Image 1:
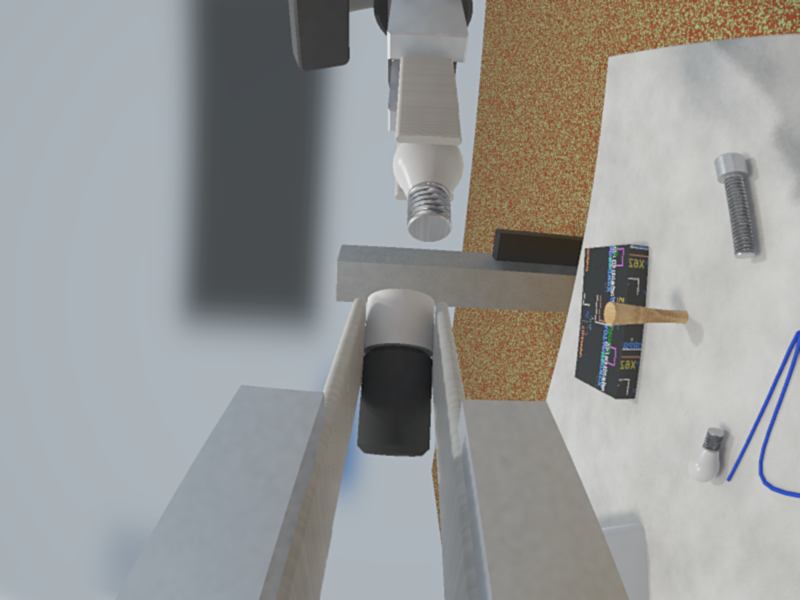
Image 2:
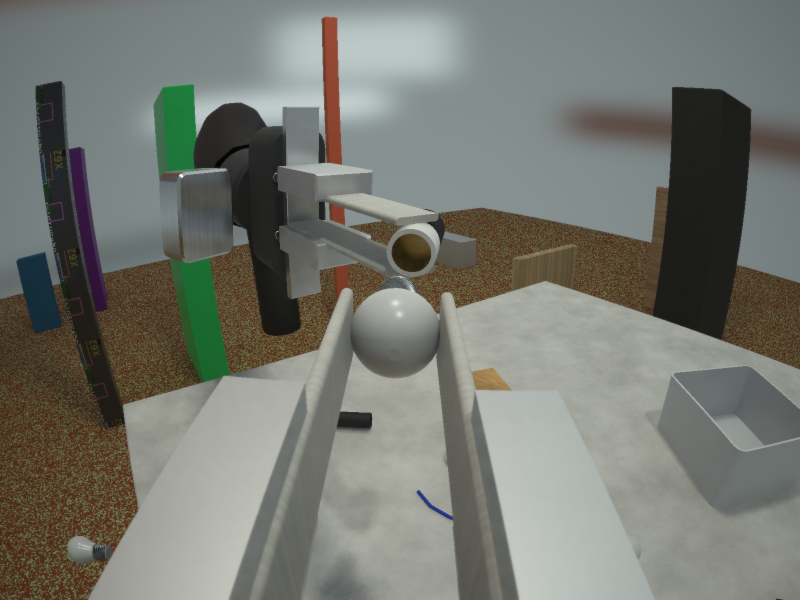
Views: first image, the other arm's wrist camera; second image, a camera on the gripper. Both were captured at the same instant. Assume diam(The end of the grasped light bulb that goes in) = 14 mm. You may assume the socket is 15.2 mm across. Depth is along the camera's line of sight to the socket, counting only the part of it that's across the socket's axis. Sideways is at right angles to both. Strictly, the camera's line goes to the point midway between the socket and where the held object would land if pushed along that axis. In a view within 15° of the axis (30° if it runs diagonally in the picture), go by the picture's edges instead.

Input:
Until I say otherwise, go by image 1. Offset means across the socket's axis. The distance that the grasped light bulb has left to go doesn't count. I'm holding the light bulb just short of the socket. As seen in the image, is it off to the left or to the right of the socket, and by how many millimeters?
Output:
To the right, 7.4 mm
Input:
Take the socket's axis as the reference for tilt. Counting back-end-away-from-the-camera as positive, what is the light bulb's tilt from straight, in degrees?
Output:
9 degrees
